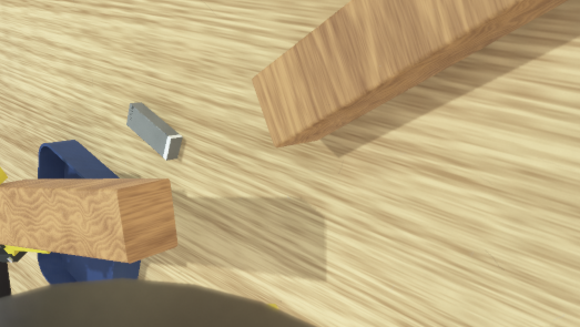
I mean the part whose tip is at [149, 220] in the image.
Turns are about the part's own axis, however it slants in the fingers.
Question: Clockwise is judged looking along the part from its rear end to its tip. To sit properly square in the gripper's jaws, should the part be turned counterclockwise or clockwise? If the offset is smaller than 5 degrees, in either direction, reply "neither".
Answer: clockwise
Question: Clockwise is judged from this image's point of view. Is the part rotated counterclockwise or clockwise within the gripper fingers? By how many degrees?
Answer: clockwise, 27.4 degrees
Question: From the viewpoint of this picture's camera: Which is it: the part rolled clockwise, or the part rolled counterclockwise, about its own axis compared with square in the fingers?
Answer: clockwise
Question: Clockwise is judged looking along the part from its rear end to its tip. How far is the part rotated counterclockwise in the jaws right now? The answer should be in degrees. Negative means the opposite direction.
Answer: +27.4
